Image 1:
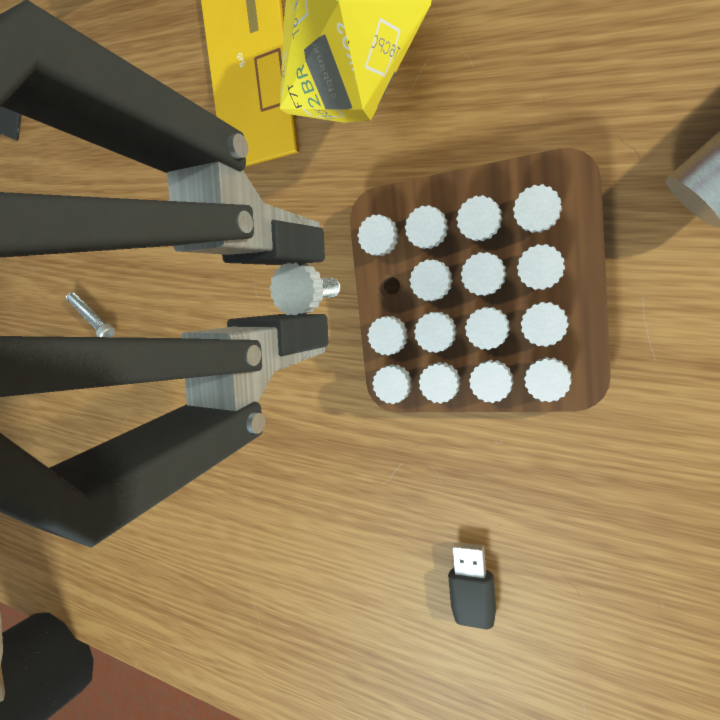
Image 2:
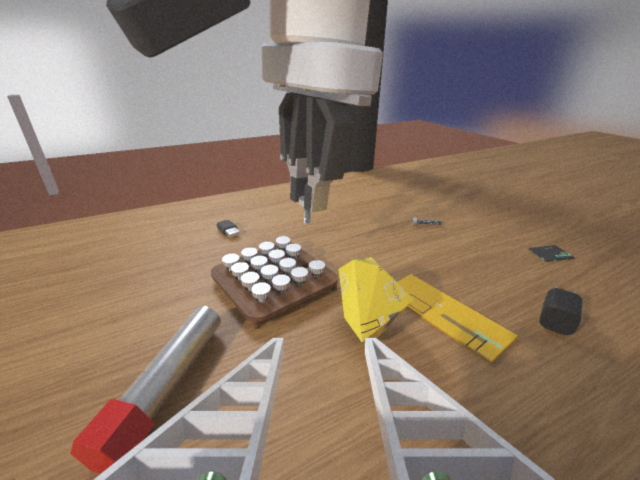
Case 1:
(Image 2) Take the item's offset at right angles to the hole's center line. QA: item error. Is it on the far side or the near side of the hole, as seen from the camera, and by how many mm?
Far side, 1.8 mm
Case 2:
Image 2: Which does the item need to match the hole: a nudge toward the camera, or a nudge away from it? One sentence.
It needs a nudge toward the camera.
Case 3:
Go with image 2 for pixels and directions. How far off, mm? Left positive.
-2.7 mm
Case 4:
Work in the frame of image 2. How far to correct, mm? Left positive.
2.7 mm
